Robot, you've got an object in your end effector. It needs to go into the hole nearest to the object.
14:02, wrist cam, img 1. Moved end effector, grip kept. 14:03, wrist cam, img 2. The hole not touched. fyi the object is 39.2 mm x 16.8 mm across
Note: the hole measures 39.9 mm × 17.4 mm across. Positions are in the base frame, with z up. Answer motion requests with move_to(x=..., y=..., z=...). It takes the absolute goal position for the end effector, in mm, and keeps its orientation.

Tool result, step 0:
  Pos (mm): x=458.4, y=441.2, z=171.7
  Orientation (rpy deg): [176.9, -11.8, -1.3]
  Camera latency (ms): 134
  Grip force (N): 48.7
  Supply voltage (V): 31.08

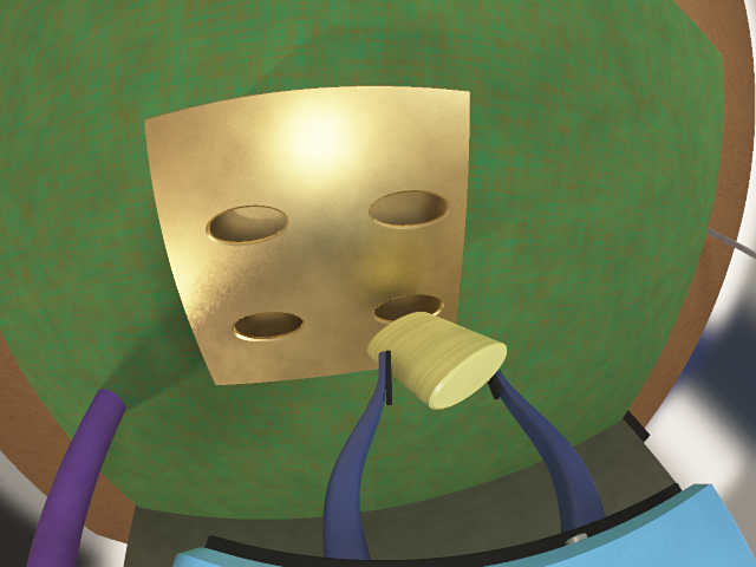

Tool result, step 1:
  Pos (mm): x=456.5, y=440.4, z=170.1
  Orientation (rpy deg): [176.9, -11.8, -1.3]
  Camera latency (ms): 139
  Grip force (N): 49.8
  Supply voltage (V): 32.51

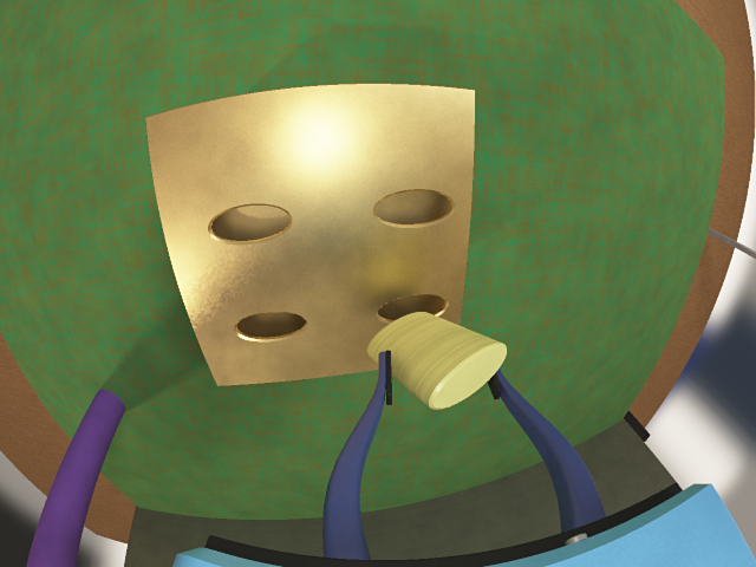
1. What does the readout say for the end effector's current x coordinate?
456.5 mm
